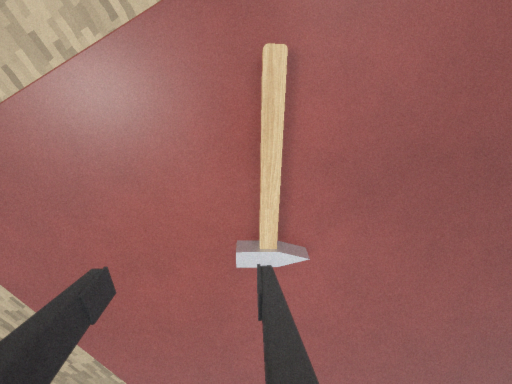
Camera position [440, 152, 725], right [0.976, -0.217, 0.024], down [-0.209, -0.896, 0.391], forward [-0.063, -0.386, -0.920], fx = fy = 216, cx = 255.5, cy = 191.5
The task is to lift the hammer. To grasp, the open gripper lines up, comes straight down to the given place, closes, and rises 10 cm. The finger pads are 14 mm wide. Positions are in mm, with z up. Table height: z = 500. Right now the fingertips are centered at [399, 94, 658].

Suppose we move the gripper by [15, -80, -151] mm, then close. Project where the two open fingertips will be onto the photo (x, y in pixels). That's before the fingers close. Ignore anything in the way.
[231, 229] and [280, 229]

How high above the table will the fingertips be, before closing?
7 mm

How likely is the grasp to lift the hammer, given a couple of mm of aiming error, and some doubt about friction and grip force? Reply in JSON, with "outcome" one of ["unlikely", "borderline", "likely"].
{"outcome": "likely"}
